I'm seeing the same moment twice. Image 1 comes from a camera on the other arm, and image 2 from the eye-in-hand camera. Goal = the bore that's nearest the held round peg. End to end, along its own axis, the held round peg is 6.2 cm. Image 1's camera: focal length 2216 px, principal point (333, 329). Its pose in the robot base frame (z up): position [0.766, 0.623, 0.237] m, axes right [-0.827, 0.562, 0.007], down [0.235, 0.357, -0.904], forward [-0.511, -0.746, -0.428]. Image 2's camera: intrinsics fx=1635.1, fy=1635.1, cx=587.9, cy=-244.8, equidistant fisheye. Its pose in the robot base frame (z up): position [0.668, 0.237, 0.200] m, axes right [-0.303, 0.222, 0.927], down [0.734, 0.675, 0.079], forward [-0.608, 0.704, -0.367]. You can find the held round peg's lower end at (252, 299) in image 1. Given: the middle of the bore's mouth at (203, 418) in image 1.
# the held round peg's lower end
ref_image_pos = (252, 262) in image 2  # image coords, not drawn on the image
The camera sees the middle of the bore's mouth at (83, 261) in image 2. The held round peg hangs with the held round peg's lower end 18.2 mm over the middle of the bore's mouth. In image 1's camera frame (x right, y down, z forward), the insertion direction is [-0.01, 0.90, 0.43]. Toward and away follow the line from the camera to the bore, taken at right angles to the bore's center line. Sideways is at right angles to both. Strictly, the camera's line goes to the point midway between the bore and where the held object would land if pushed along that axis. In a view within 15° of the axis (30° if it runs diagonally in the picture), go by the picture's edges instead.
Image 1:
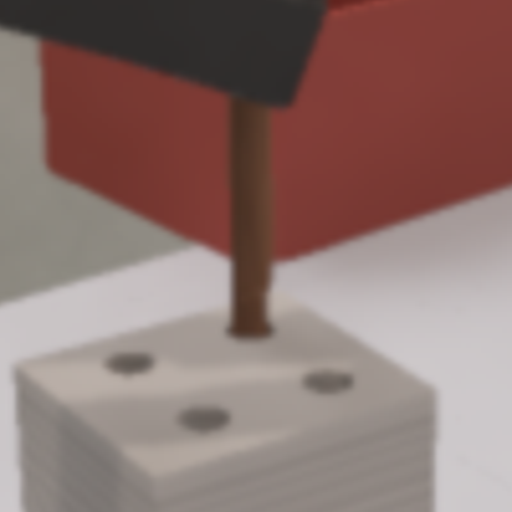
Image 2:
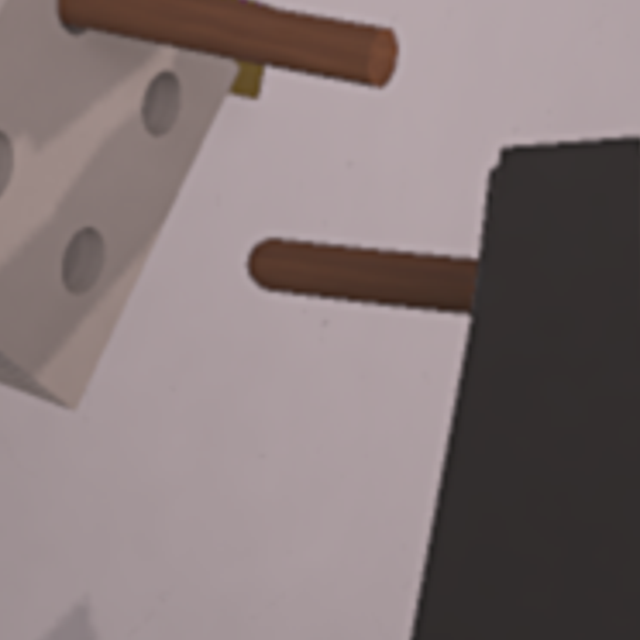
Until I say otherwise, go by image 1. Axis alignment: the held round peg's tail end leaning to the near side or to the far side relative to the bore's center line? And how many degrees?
8.2 degrees to the far side
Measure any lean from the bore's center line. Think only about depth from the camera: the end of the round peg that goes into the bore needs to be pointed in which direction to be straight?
Away from the camera
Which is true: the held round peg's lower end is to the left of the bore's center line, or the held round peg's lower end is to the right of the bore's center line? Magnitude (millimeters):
7.0 mm right
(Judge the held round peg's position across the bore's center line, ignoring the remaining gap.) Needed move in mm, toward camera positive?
0.7 mm
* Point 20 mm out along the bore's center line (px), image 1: (201, 290)
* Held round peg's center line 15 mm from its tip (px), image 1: (251, 194)
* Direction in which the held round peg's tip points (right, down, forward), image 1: [0.00, 0.96, 0.29]
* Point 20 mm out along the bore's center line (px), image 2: (231, 305)
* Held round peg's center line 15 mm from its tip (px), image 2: (369, 276)
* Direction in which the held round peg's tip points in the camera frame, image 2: [-0.91, 0.06, 0.40]
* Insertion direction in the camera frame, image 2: [-0.93, -0.08, 0.37]
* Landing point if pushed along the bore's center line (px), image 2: (119, 225)
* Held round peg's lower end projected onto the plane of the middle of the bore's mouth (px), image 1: (253, 415)
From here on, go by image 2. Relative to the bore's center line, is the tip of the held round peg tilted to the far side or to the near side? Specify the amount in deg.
5.3 degrees to the far side
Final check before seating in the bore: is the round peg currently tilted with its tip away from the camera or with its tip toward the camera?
It is tilted with its tip 5.3° away from the camera.
